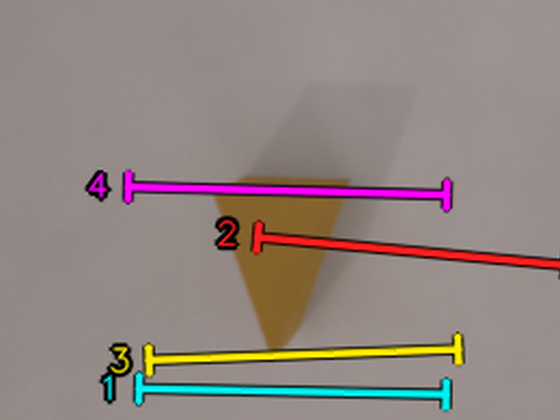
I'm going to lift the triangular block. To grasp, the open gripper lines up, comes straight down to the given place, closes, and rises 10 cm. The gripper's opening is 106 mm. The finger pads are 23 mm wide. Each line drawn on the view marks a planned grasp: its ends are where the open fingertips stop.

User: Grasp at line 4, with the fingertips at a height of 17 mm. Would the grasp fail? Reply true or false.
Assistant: false
